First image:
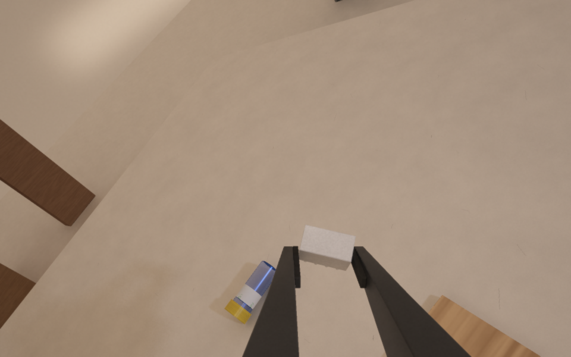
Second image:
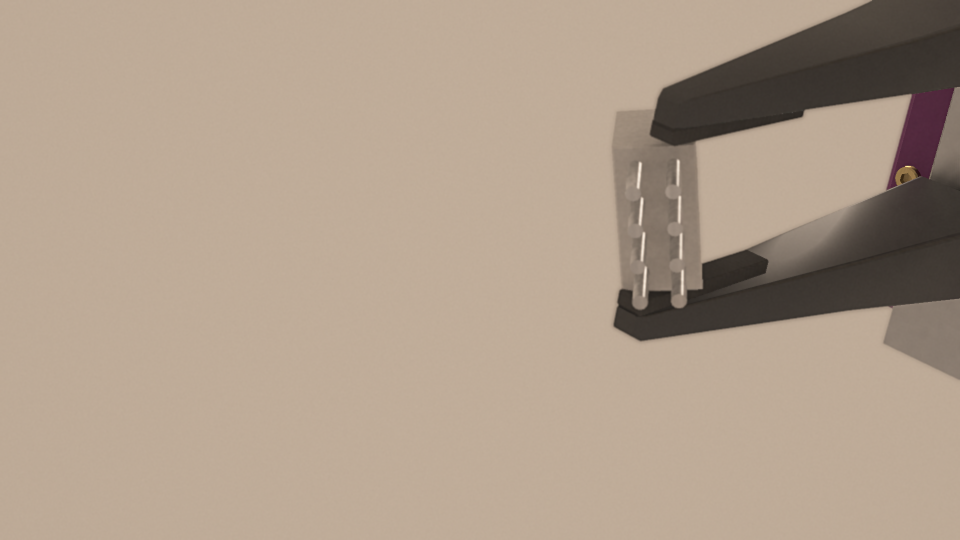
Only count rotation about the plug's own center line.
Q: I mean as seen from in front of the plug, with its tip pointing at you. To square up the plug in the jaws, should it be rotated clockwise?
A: yes
